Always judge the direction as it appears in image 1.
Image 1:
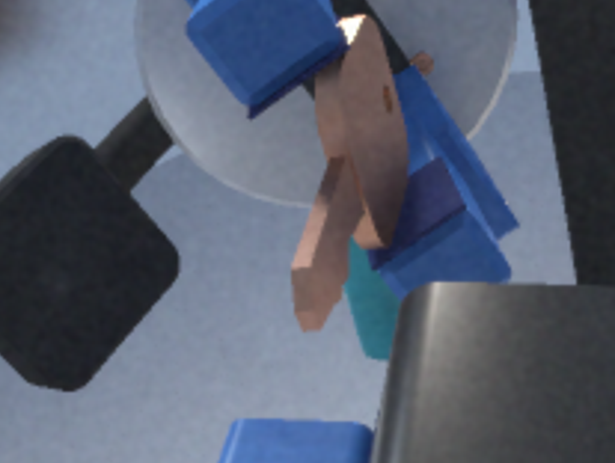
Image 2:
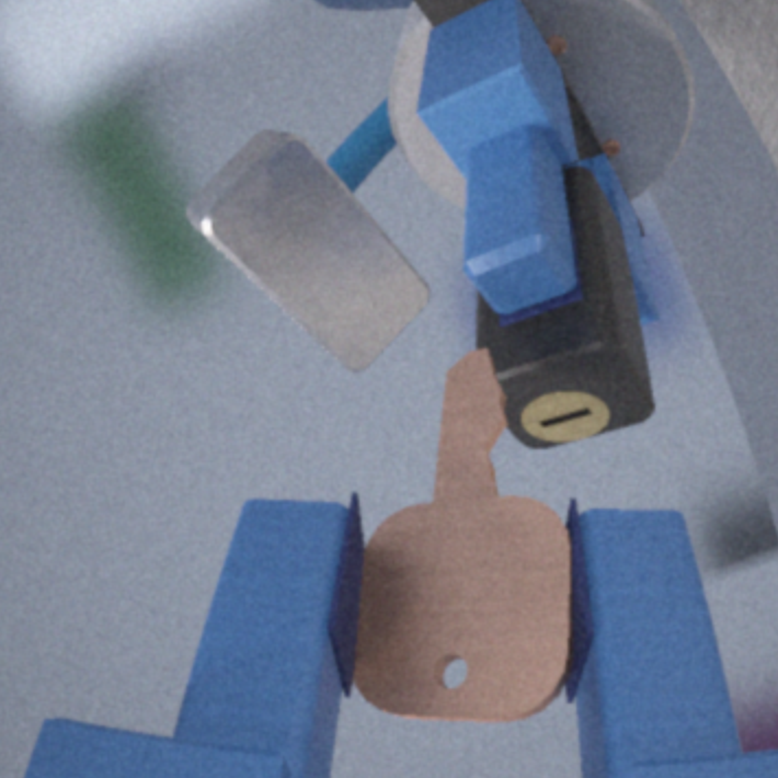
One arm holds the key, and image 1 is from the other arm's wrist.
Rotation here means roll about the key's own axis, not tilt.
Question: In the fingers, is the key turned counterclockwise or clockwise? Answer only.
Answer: Clockwise
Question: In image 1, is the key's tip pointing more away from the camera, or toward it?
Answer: Toward
